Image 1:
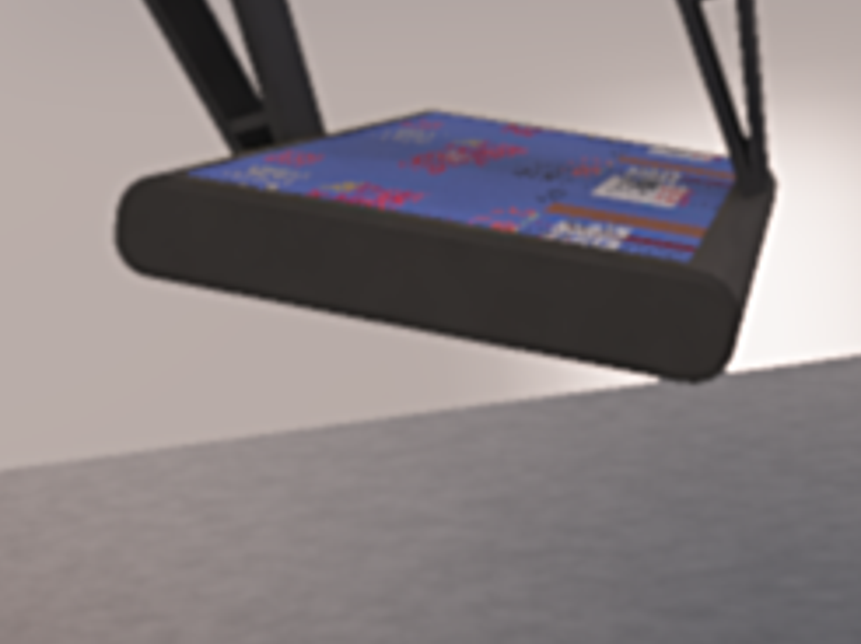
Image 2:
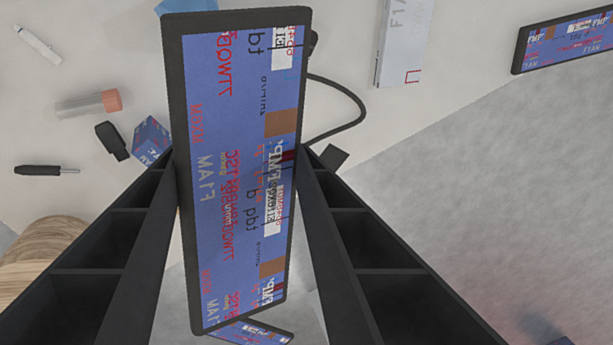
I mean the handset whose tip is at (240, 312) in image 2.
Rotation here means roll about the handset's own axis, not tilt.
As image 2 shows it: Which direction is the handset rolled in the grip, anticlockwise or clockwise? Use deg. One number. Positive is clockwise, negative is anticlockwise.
-25.0

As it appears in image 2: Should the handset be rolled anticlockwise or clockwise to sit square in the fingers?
Clockwise

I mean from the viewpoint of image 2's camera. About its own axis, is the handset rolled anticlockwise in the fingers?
Yes

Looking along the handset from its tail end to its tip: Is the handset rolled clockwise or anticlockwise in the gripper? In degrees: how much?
25.0 deg anticlockwise
